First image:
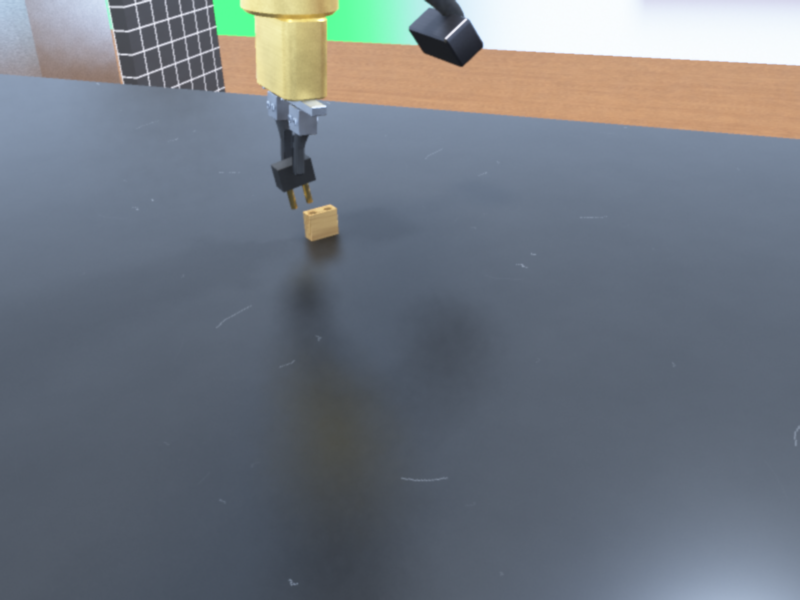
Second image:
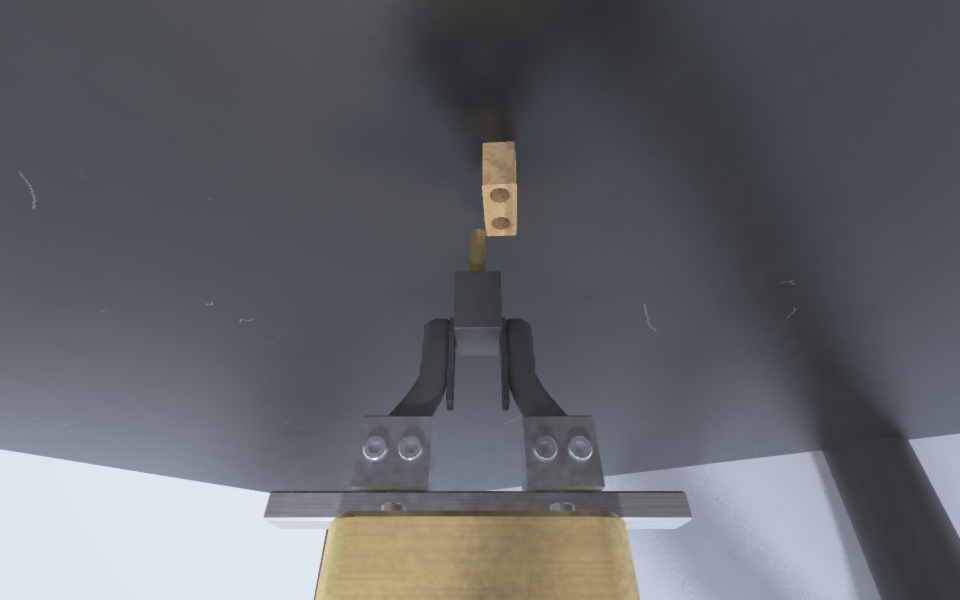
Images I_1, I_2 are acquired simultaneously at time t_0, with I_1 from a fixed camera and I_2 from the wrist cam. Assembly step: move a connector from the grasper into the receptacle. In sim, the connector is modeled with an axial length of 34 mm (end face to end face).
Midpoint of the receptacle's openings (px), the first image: (319, 210)
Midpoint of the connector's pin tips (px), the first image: (302, 205)
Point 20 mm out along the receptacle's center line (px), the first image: (317, 183)
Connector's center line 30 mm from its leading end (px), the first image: (291, 166)
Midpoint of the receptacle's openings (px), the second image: (500, 211)
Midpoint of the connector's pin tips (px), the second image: (477, 243)
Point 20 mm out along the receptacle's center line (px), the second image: (501, 262)
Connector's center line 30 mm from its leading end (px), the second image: (477, 329)
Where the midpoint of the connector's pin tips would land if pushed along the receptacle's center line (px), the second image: (477, 233)
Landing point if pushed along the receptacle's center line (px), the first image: (302, 210)
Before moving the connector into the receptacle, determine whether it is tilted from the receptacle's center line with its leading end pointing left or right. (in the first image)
Right
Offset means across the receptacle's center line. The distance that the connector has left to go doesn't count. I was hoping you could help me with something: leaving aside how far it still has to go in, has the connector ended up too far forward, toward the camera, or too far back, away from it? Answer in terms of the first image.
back
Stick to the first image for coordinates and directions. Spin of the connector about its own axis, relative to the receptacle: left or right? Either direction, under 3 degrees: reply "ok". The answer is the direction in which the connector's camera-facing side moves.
Left
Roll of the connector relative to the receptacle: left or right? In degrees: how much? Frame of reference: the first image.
Left, 4 degrees
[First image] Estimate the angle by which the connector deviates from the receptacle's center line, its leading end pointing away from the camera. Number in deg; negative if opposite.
4
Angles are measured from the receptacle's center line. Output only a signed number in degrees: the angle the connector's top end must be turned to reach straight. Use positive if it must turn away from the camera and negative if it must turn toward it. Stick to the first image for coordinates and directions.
4
